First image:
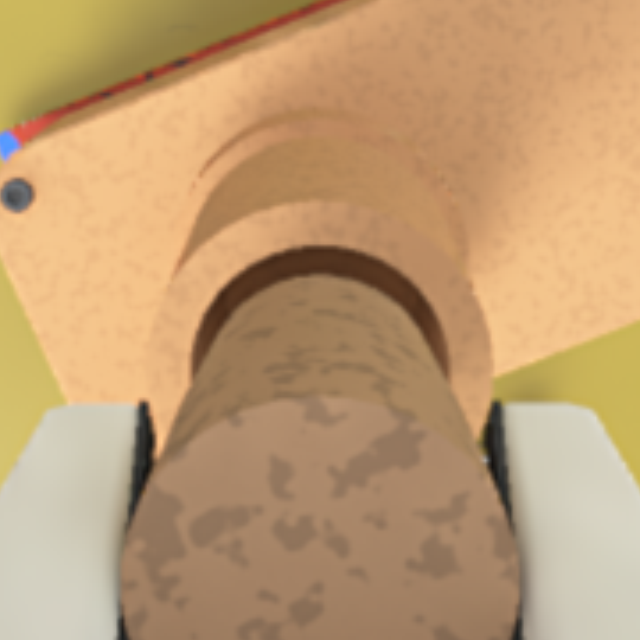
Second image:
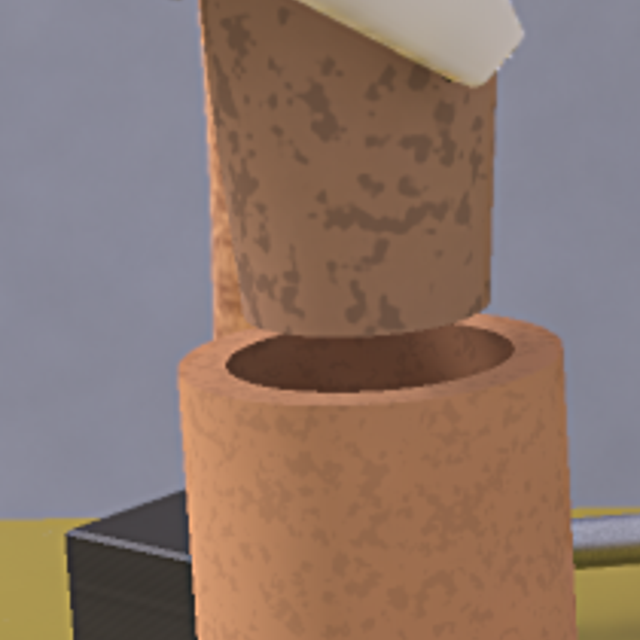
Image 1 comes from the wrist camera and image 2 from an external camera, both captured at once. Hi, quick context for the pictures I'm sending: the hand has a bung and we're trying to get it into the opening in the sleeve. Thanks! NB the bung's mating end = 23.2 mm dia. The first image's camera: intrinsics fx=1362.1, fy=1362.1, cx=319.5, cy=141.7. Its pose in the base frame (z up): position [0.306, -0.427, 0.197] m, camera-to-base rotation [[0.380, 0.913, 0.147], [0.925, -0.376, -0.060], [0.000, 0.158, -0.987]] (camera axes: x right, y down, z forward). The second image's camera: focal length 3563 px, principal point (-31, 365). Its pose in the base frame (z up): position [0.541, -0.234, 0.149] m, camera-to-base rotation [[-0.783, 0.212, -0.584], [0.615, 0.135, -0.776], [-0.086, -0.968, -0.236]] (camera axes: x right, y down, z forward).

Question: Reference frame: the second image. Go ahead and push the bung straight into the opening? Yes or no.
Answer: Yes. It's lined up and straight, so slide it straight in.
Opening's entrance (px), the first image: (320, 371)
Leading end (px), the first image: (320, 387)
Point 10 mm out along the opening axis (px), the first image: (320, 410)
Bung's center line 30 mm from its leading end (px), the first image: (320, 538)
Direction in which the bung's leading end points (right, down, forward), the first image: [0.00, -0.16, 0.99]
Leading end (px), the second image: (366, 307)
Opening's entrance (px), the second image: (369, 355)
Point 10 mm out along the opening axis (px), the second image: (362, 237)
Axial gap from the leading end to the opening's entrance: 4 mm
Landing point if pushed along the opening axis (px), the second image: (369, 355)
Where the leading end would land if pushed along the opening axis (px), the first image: (320, 371)
